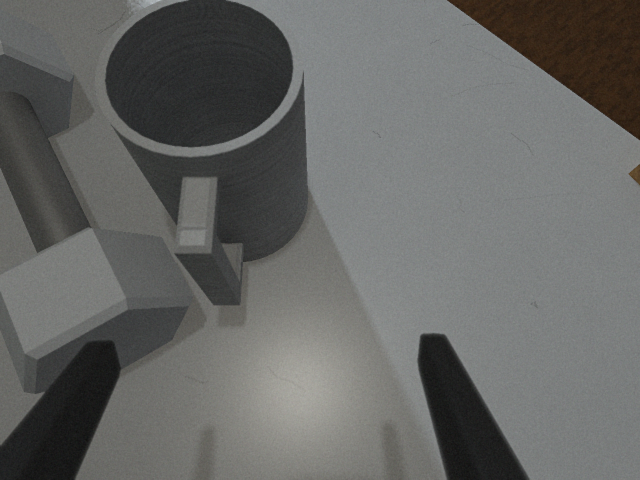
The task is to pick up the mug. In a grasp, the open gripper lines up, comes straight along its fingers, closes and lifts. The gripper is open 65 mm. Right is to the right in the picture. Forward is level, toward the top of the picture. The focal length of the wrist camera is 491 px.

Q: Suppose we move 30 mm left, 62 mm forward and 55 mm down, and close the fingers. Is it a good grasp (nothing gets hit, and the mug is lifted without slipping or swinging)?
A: Yes.

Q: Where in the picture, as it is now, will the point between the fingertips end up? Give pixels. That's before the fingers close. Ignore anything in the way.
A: (207, 207)

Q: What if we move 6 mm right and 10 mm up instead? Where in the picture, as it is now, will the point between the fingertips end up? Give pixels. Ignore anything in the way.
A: (292, 344)

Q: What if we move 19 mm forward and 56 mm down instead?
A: (286, 322)
